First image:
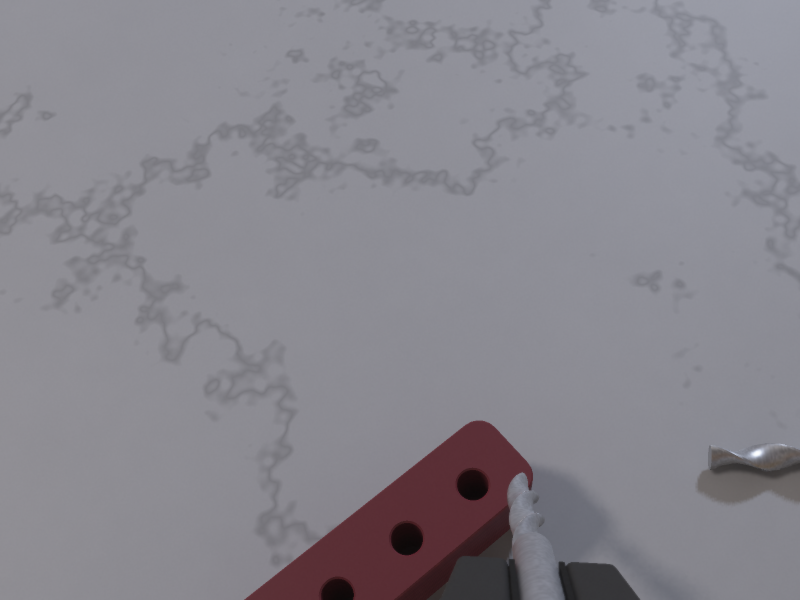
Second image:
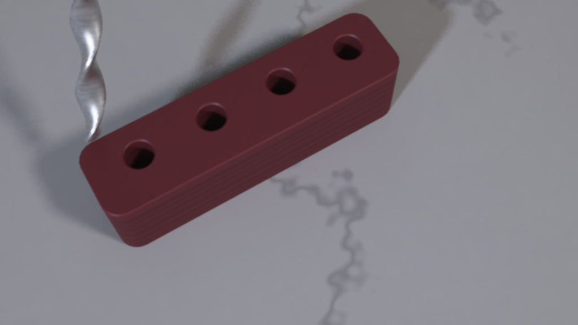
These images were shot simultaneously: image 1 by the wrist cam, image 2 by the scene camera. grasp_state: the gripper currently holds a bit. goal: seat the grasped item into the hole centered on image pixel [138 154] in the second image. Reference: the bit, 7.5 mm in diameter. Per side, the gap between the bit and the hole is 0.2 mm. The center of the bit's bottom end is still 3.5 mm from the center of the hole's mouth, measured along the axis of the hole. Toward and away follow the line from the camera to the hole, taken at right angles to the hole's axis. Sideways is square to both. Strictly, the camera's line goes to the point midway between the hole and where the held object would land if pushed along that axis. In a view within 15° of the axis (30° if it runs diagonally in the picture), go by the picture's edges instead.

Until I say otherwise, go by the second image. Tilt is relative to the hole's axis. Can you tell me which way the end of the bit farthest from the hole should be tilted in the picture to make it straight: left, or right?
Left
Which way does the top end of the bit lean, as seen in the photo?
Right
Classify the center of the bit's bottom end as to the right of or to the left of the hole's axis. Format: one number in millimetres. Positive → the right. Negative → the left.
-8
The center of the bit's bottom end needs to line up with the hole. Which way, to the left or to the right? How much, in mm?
Right, 8 mm
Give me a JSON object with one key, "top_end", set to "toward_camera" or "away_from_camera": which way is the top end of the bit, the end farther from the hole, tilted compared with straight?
{"top_end": "away_from_camera"}
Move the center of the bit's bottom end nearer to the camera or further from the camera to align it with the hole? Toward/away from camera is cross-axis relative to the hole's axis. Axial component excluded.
Nearer
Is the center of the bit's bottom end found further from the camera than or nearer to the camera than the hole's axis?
Further
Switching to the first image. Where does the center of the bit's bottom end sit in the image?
(521,487)
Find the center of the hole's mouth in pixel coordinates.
(472,484)
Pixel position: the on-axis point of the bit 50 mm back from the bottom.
(532,552)
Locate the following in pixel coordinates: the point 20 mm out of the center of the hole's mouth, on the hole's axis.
(472,456)
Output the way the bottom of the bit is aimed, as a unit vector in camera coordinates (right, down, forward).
[0.10, -0.02, 1.00]
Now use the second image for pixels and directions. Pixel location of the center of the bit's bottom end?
(93,135)
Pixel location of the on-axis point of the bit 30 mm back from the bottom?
(86,25)
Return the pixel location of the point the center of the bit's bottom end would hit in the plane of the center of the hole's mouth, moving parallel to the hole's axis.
(96,141)
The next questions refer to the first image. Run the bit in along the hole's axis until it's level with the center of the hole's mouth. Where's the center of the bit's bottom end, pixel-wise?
(520,492)
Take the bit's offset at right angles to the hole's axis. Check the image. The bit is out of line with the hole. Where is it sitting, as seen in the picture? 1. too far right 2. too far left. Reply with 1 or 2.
1
